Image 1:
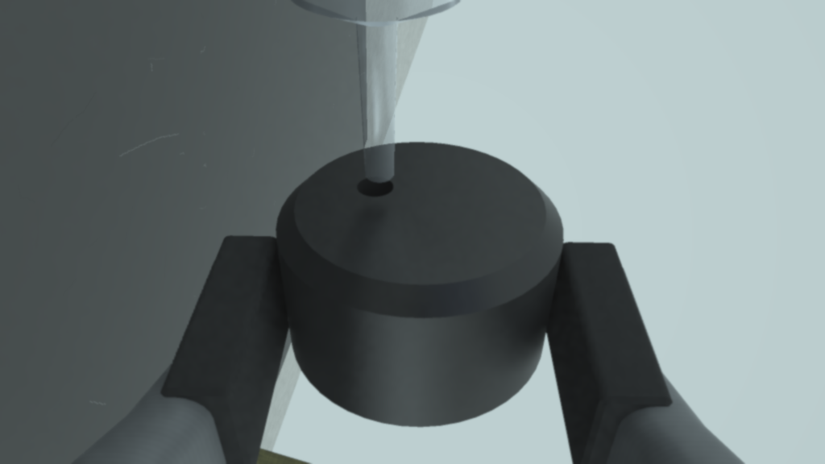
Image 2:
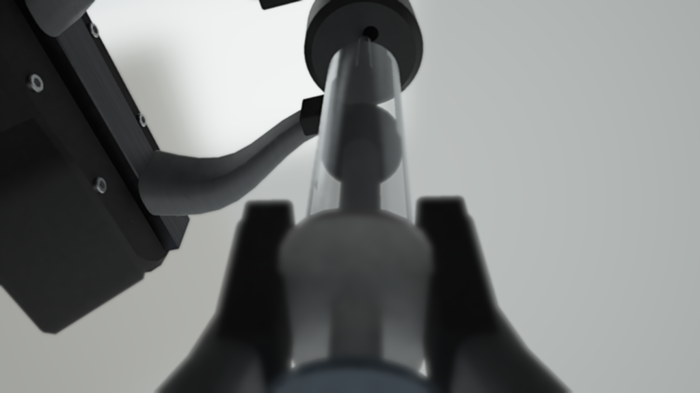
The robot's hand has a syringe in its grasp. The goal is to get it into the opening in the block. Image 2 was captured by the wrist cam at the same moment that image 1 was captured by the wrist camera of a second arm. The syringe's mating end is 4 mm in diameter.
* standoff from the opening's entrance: 3.0 mm
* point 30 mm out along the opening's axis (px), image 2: (377, 79)
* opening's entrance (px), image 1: (375, 186)

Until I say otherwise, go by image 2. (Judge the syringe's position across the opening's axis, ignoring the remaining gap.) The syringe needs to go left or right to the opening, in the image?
Right

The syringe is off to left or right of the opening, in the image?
Left
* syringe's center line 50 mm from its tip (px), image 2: (361, 139)

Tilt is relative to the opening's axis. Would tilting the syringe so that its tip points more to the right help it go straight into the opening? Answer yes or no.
no

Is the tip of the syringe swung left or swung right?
It's swung right.

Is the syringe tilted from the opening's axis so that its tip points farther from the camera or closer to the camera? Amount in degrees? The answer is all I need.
closer, 1 degree
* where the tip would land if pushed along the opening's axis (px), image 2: (364, 38)
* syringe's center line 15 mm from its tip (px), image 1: (377, 49)

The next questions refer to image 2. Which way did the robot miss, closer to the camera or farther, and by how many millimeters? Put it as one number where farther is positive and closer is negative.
+0.9 mm

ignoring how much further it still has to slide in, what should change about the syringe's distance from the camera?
make it closer
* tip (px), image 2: (364, 41)
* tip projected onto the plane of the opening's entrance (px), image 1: (380, 195)
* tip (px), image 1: (379, 174)
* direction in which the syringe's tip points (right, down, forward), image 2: [0.02, -0.61, 0.79]
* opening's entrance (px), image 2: (370, 33)

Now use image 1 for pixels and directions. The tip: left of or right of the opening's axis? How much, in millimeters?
right, 0.5 mm

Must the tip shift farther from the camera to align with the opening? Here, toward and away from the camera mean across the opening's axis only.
yes
